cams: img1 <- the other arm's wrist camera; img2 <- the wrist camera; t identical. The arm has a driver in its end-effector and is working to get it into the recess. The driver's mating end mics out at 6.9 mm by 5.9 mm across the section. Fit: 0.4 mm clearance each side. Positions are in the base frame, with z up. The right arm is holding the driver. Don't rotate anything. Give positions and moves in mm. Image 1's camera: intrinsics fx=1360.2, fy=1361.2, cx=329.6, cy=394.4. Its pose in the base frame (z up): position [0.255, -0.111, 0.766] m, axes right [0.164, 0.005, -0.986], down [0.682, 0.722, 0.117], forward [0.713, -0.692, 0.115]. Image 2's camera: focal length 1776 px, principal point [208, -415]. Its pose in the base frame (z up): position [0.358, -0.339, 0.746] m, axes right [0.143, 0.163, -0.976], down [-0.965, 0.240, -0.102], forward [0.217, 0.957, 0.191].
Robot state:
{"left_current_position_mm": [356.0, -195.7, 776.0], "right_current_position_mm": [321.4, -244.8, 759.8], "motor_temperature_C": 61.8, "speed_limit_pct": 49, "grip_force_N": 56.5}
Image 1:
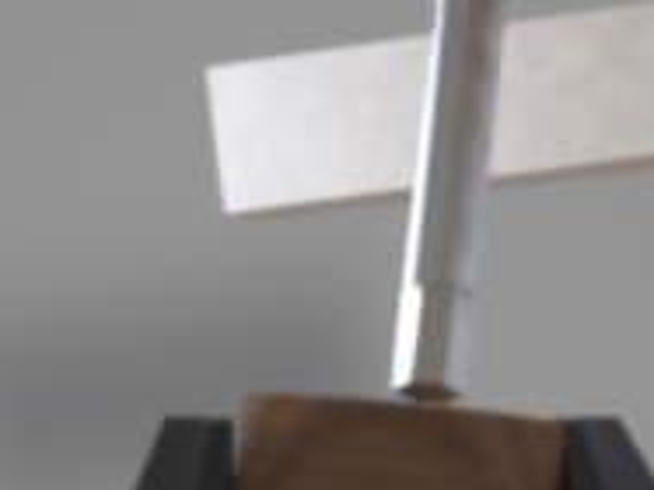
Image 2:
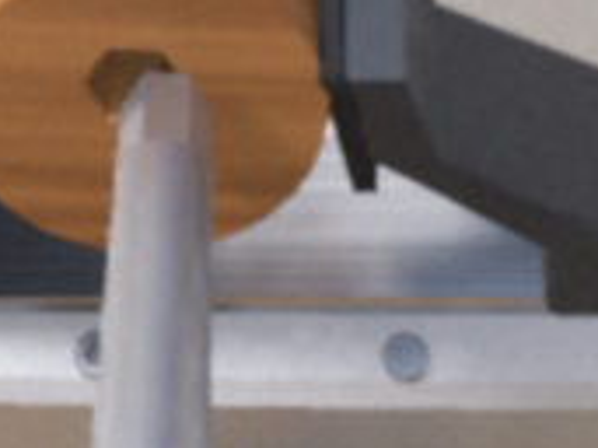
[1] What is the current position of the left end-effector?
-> [356.0, -195.7, 776.0]
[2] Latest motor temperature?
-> 61.8 C
